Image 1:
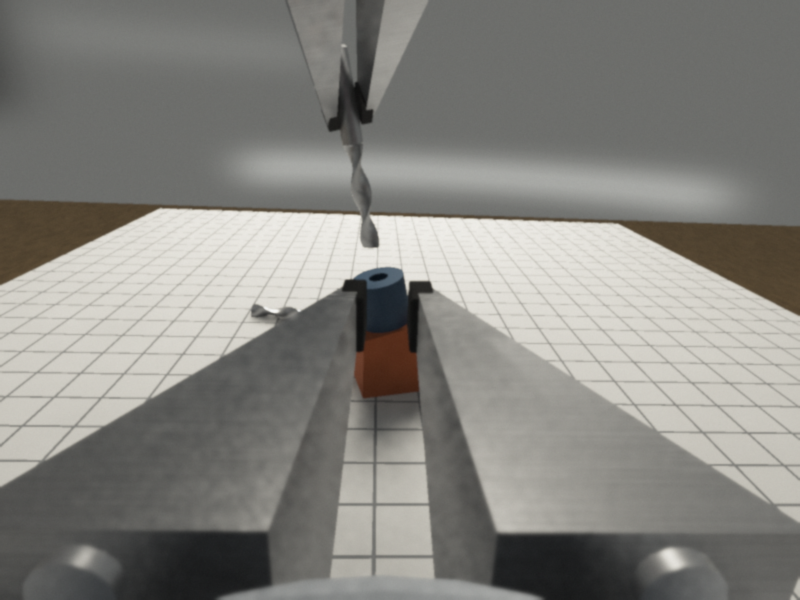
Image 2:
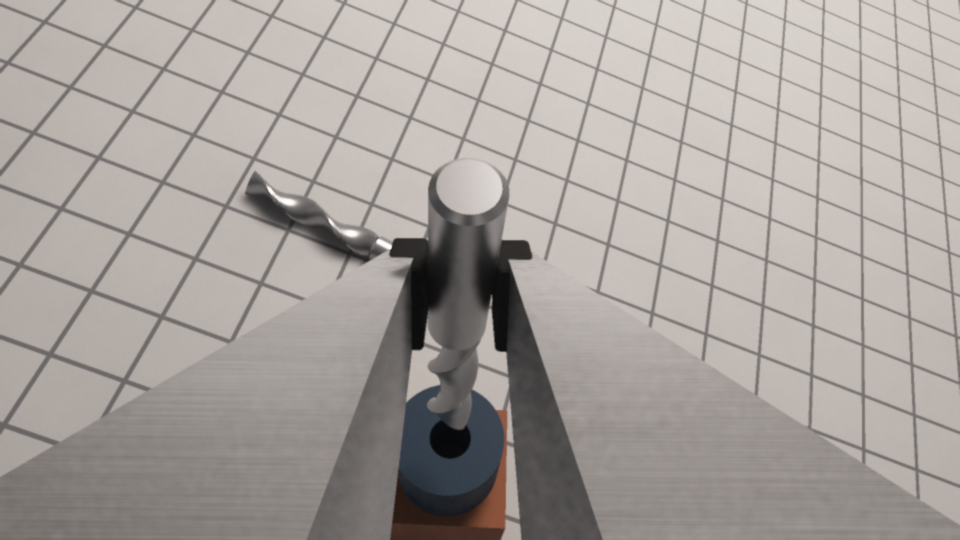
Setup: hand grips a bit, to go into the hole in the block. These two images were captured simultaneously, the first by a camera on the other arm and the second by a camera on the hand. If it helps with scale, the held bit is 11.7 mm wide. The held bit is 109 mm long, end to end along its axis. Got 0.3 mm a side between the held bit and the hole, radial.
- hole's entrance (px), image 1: x=378, y=277
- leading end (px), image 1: x=370, y=246
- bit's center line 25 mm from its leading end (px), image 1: x=363, y=206
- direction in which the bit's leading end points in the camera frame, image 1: [0.14, 0.89, 0.44]
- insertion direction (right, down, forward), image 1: [0.17, 0.89, 0.43]
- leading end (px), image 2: x=448, y=413
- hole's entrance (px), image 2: x=450, y=438
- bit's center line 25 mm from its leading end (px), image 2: x=451, y=382
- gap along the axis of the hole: 20 mm
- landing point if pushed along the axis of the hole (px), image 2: x=448, y=435
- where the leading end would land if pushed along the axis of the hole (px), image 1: x=377, y=276

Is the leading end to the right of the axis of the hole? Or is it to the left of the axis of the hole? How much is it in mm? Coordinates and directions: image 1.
left, 1 mm

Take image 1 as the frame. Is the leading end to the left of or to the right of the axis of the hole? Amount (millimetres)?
left, 1 mm

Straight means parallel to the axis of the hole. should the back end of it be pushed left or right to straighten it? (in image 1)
left

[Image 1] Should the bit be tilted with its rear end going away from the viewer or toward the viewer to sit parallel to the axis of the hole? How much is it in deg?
away, 1°

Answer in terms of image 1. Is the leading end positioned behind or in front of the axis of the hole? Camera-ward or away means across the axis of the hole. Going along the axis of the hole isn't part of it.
behind
